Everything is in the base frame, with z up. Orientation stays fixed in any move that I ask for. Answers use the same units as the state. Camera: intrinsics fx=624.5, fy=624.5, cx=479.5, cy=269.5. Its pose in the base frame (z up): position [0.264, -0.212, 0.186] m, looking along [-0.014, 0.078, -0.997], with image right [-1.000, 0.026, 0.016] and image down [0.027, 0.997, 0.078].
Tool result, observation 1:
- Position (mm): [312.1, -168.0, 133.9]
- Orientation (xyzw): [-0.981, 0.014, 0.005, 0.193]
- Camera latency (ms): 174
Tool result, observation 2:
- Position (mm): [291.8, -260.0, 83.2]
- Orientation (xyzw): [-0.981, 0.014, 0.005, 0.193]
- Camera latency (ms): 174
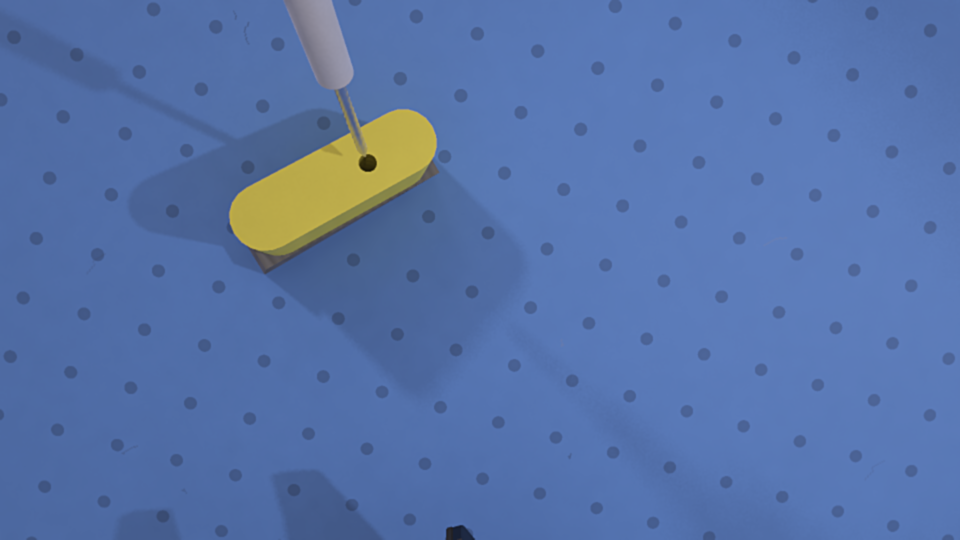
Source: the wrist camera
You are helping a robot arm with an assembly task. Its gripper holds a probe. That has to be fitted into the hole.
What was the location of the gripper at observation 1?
[312.1, -168.0, 133.9]

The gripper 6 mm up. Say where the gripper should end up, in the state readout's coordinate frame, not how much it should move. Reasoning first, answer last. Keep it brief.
Now at [291.8, -260.0, 83.2]
Move by [0.0, 0.0, 6.0]
x: 291.8 + 0.0 = 291.8
y: -260.0 + 0.0 = -260.0
z: 83.2 + 6.0 = 89.2
Final answer: [291.8, -260.0, 89.2]
